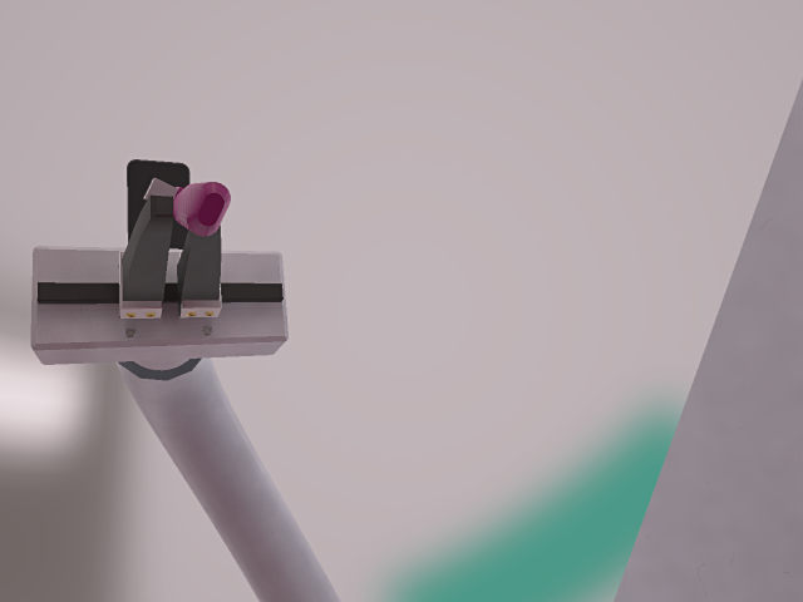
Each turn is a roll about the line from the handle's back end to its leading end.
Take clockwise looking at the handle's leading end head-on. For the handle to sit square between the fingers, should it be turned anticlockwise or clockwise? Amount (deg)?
Anticlockwise, 24 deg
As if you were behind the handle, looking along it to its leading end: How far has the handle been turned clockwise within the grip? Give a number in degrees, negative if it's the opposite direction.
-24
